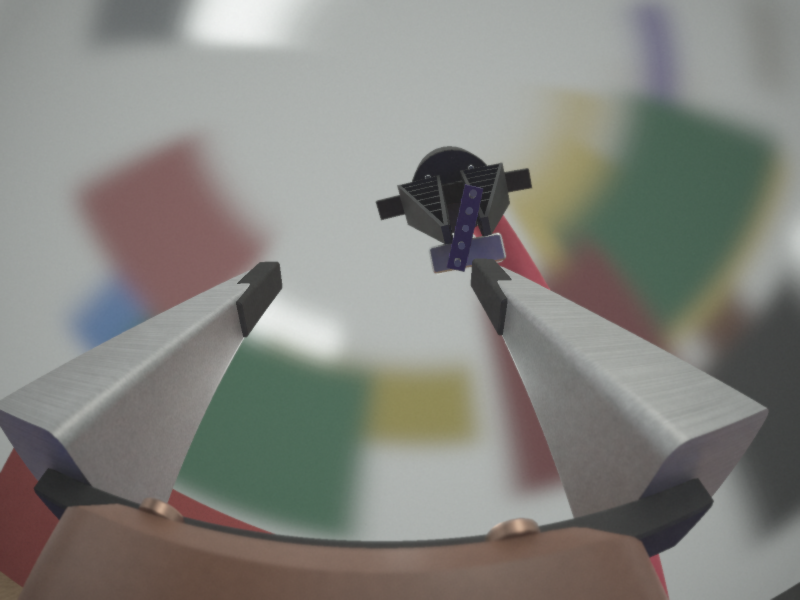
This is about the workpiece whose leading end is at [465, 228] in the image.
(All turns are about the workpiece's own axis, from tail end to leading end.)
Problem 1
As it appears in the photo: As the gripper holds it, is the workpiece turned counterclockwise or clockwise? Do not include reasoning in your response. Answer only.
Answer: clockwise
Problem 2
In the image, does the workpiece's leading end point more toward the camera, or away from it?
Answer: toward
